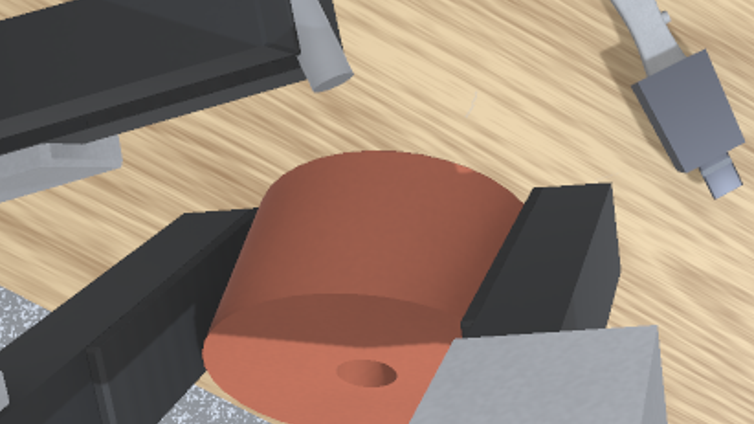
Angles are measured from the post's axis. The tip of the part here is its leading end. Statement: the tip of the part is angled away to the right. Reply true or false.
true
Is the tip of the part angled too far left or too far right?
Too far right
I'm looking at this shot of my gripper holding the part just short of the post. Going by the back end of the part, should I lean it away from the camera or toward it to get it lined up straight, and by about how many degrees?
Away from the camera, 34°
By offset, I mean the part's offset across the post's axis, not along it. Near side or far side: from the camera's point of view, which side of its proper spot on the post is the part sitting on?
Near side
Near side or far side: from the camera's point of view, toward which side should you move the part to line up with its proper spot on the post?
Far side
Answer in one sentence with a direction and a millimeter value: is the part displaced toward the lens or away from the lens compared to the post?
It is displaced 3.2 mm toward the lens.
